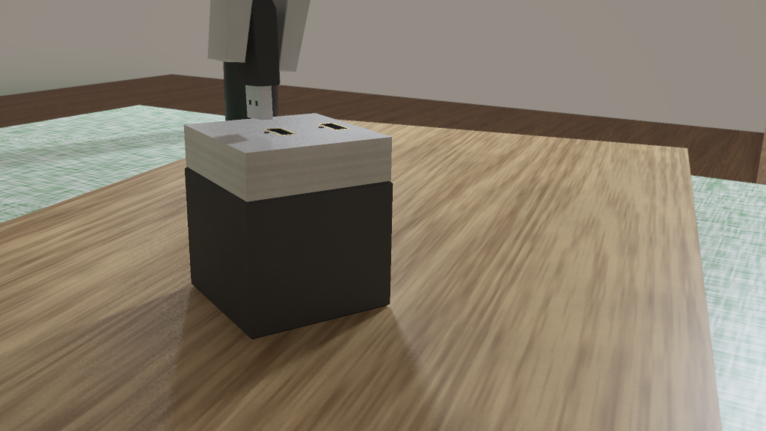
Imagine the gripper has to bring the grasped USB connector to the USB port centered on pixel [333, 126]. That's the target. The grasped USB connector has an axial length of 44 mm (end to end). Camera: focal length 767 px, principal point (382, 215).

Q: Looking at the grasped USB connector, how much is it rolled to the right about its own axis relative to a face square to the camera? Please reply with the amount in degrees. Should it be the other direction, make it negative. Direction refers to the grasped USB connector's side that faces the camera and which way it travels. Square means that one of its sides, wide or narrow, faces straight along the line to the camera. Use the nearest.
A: +26

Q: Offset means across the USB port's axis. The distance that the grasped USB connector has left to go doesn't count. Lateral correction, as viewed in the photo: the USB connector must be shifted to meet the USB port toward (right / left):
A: Right

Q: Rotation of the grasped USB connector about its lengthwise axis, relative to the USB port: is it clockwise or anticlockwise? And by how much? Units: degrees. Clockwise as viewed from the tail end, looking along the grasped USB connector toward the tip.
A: 2° anticlockwise

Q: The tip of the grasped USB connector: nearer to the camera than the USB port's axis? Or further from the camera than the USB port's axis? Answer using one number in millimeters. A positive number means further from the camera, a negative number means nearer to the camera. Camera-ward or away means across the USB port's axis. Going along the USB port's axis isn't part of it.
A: -13.1

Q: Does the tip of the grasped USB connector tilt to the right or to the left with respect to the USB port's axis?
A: right

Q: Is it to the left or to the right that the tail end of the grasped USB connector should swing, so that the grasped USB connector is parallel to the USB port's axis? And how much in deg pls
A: 2° right

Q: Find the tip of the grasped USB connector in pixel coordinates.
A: (260, 118)

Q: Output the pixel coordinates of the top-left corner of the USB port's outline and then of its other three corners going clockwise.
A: (319, 124), (331, 123), (347, 128), (336, 129)

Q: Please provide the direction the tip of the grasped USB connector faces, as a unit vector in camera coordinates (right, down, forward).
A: [0.02, 0.97, 0.24]

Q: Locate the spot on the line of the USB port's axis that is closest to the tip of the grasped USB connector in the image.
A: (333, 112)

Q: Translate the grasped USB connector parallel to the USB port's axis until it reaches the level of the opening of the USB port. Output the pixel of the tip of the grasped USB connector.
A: (260, 133)
